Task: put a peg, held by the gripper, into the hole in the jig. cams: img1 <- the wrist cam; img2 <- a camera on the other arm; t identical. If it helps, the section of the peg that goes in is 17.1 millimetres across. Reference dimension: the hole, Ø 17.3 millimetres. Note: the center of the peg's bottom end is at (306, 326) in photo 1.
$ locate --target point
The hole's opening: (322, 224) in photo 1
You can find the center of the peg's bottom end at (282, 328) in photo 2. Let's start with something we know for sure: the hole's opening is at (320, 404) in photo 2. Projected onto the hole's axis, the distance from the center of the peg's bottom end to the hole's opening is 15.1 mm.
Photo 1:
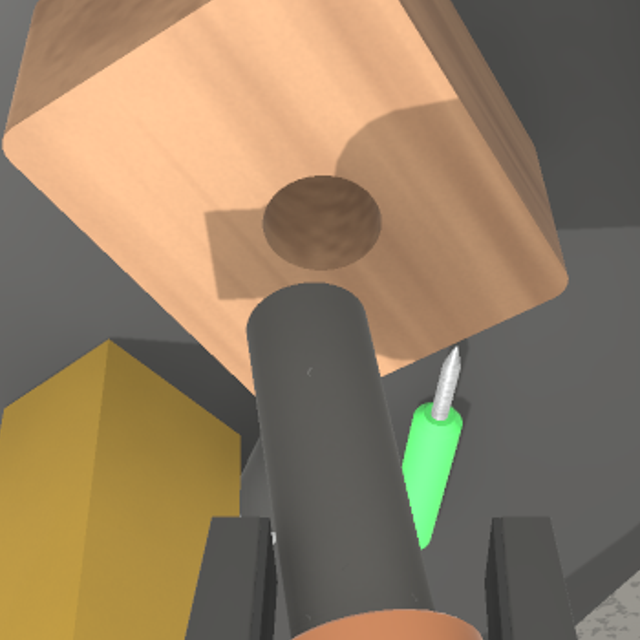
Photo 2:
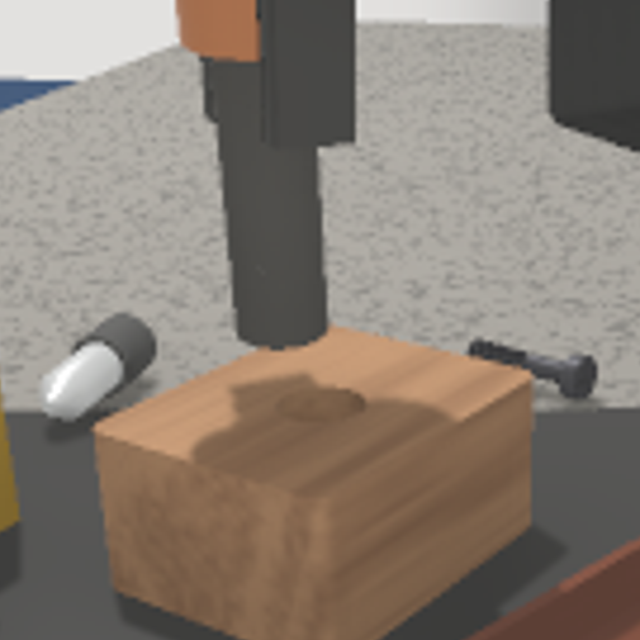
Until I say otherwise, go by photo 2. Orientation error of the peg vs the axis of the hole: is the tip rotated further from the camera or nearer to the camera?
Further

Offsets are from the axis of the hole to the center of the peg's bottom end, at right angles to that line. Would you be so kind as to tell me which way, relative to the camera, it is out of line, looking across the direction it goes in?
Away from the camera

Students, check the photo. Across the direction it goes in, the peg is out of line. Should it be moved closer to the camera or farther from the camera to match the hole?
Closer
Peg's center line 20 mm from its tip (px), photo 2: (274, 226)
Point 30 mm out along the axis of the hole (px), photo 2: (313, 249)
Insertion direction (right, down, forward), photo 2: [0.01, 0.90, 0.44]
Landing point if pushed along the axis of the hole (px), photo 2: (287, 404)
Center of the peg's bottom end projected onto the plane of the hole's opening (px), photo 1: (304, 256)

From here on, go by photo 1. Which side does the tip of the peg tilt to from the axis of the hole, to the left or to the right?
Left

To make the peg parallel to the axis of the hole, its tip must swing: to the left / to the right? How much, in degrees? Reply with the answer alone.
6° right

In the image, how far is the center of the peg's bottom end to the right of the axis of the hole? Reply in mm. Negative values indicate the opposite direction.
-3

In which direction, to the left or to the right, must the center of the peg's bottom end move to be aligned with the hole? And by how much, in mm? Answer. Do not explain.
3 mm right
